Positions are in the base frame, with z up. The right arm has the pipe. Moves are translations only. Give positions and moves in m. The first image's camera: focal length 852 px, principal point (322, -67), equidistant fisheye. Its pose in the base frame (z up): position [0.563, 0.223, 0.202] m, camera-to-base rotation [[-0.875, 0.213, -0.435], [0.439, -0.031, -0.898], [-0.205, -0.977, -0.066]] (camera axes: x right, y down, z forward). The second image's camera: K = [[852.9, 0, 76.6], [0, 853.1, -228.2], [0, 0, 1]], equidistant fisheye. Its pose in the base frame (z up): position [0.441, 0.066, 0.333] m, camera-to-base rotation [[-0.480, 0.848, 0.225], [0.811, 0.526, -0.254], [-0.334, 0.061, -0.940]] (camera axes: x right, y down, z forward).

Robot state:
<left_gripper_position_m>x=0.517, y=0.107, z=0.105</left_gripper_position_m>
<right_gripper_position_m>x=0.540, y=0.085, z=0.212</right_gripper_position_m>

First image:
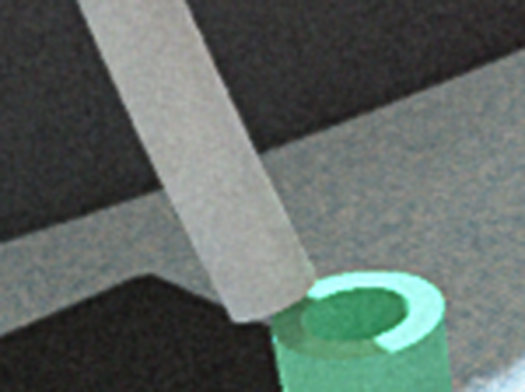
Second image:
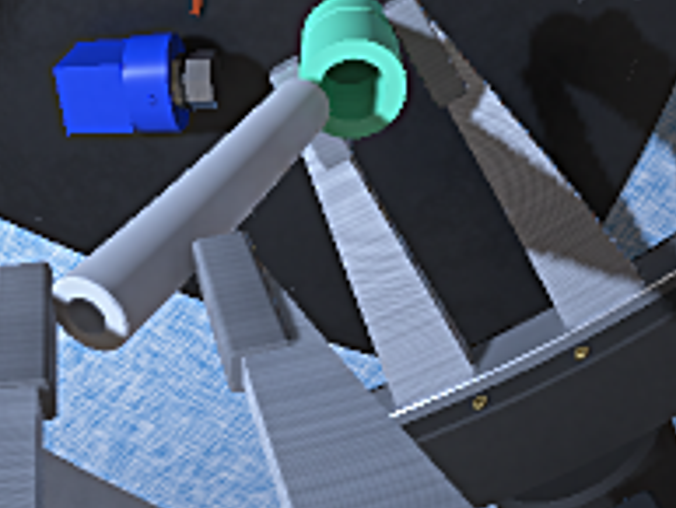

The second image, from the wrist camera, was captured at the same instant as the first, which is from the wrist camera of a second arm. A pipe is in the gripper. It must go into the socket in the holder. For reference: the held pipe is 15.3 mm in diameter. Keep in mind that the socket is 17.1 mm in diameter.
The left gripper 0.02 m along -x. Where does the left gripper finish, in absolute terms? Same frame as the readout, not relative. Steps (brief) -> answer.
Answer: Now at x=0.517, y=0.107, z=0.105
Move by x=-0.020, y=0.000, z=0.000
x: 0.517 - 0.020 = 0.497
y: 0.107 + 0.000 = 0.107
z: 0.105 + 0.000 = 0.105
Final answer: x=0.497, y=0.107, z=0.105
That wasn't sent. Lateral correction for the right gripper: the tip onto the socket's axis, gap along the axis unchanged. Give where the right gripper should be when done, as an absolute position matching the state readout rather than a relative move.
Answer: x=0.530, y=0.094, z=0.211
